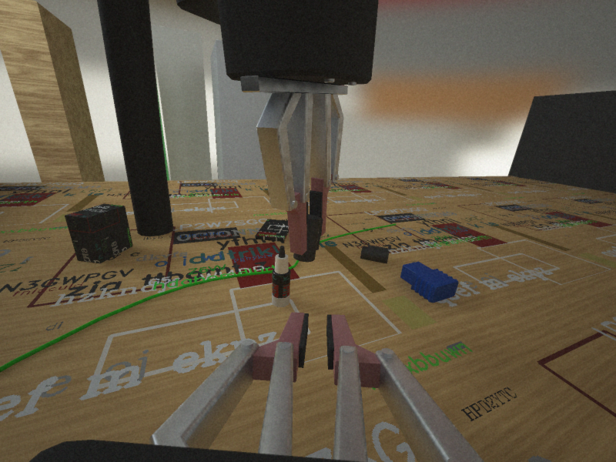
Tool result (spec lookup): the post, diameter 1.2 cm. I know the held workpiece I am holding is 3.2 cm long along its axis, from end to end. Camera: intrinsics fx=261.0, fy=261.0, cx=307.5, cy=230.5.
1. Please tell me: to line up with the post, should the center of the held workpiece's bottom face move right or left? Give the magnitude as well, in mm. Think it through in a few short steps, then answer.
Leading end at x=304, y=257, post at x=282, y=246
Gap along the axis ≈ 1.1 mm
Pushed straight on, it lands at x=303, y=259
Its miss has a component of 22.3 px right
Scale that way ≈ 1.26 px/mm
Offset = 22.3 / 1.26 = 17.7 mm
So: Left, 17.7 mm
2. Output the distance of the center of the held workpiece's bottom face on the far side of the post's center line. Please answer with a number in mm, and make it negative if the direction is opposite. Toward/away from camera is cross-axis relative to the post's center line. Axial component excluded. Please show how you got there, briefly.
Leading end at x=304, y=257, post at x=282, y=246
Gap along the axis ≈ 1.1 mm
Pushed straight on, it lands at x=303, y=259
Its miss has a component of 11.8 px toward the camera
Scale that way ≈ 0.55 px/mm
Offset = 11.8 / 0.55 = 21.5 mm
So: -21.5
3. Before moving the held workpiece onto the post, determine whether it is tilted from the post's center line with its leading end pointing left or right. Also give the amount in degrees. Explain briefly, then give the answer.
Leading end at x=304, y=257
30 mm back along its center line: x=309, y=219
If it were straight, that would be at x=306, y=220
The difference has a component of 3.0 px right
At about 1.38 px/mm, that's 3.0 / 1.38 = 2.2 mm
Its top leans asin(2.2 / 30) = 4° that way, so its leading end points left
So: Left, 4°
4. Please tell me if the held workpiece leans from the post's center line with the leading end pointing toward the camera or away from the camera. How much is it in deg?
Toward, 6°
